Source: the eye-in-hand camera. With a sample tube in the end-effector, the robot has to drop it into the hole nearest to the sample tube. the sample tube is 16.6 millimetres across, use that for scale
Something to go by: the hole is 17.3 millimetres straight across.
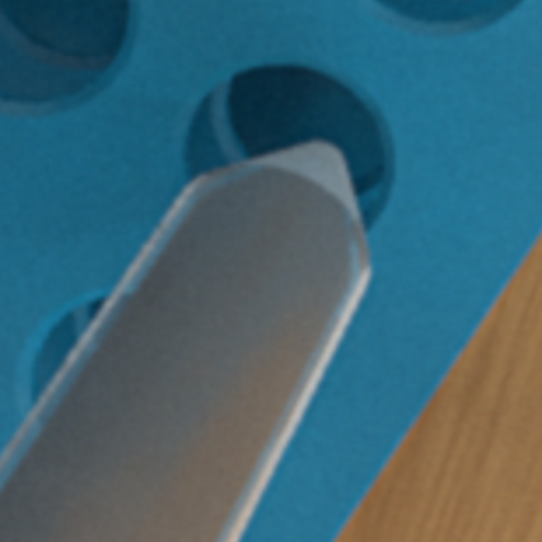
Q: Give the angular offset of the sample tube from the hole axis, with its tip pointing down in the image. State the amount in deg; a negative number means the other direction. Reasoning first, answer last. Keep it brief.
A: Tip at (321, 162)
50 mm back along its center line: (111, 516)
If it were straight, that would be at (237, 319)
The difference has a component of 203.3 px down in the image
At about 13.88 px/mm, that's 203.3 / 13.88 = 14.6 mm
Its tail end leans asin(14.6 / 50) = 17° that way, so its tip points up in the image
So: -17
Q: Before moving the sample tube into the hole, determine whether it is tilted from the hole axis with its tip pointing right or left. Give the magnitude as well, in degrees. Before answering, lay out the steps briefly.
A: Tip at (321, 162)
50 mm back along its center line: (111, 516)
If it were straight, that would be at (237, 319)
The difference has a component of 154.2 px left
At about 15.51 px/mm, that's 154.2 / 15.51 = 9.9 mm
Its tail end leans asin(9.9 / 50) = 11° that way, so its tip points right
So: Right, 11 degrees
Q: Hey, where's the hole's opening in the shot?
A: (282, 160)
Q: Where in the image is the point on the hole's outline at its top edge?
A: (275, 66)
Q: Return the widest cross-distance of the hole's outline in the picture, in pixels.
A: 204 px
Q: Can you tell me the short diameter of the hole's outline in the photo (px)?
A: 186 px
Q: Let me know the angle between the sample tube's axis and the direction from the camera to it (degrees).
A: 35 degrees
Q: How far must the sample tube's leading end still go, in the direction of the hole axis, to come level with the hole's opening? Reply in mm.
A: Hard to tell from nearly end-on: about 0 to 10 mm. A look from the side would help.
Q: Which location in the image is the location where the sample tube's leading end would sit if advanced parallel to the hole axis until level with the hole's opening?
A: (322, 160)
